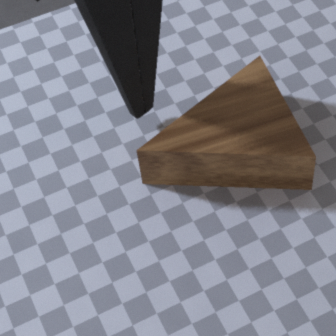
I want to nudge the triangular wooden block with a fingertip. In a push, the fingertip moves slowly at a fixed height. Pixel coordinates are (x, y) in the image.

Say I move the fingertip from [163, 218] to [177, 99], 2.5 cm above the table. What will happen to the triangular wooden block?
It slides, and turns clockwise by about 50° (seen from above).
